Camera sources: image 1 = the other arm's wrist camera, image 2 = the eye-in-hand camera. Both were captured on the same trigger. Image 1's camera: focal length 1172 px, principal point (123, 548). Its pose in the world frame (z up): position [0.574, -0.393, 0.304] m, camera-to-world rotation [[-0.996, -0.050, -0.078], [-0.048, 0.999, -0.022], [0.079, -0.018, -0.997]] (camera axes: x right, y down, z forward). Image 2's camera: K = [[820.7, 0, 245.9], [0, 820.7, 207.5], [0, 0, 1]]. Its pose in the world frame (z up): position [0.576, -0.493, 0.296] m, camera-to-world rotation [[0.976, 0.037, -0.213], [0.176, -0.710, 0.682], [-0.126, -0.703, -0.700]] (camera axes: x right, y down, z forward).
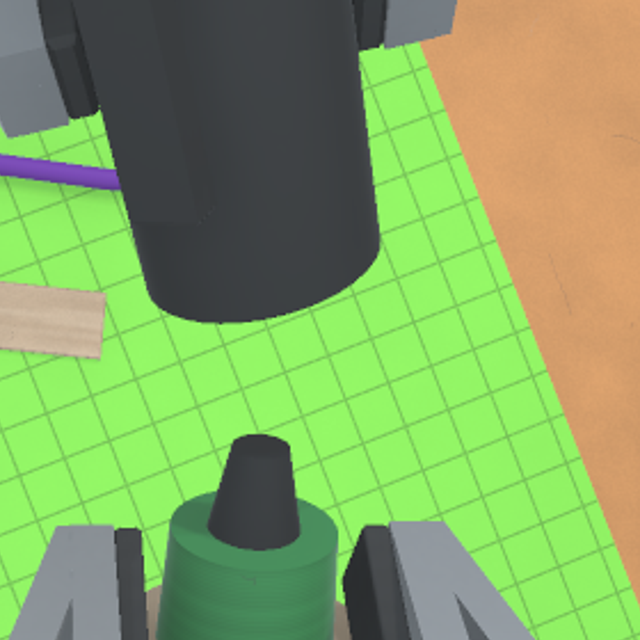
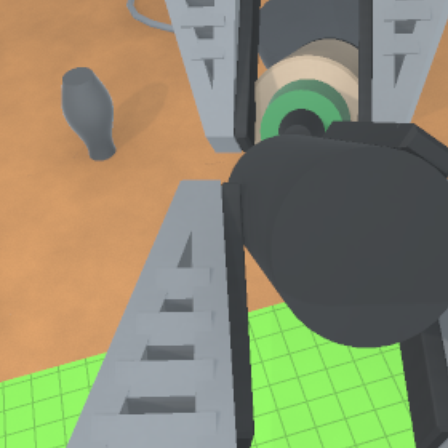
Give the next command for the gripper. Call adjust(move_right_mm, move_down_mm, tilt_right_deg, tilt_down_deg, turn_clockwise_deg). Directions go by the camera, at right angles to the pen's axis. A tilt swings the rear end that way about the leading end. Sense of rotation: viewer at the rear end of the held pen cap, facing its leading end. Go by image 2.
adjust(-0.1, -6.0, -16, 8, 0)
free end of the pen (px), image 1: (260, 446)
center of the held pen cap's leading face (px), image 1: (262, 265)
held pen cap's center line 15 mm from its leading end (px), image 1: (222, 57)
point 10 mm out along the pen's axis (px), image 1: (272, 315)
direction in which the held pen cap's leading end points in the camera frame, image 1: [0.24, 0.76, 0.60]
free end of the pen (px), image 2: (297, 139)
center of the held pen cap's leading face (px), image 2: (289, 198)
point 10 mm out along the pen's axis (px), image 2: (290, 151)
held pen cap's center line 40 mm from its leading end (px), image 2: (366, 245)
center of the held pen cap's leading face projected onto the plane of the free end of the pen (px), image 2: (297, 179)
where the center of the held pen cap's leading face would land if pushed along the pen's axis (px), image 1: (249, 413)

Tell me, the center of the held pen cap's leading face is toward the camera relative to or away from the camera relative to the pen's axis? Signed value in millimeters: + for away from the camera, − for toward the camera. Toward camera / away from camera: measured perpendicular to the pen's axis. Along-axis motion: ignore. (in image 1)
5.9

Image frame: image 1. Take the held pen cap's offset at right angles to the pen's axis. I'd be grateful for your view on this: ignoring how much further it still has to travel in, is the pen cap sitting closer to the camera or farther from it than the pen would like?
farther

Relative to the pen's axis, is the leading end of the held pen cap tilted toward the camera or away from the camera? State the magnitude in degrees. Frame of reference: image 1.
away, 10°

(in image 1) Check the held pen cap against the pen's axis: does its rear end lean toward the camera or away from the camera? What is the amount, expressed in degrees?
toward, 10°

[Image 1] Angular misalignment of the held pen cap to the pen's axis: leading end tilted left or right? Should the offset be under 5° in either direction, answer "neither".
right
